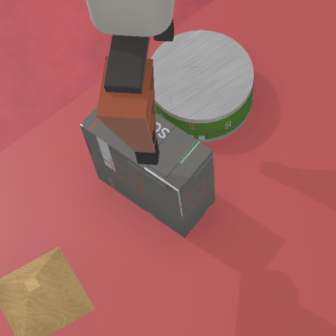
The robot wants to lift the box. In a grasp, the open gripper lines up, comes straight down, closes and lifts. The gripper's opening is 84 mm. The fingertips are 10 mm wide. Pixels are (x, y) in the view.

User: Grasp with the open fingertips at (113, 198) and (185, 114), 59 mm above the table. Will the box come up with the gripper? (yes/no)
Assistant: yes
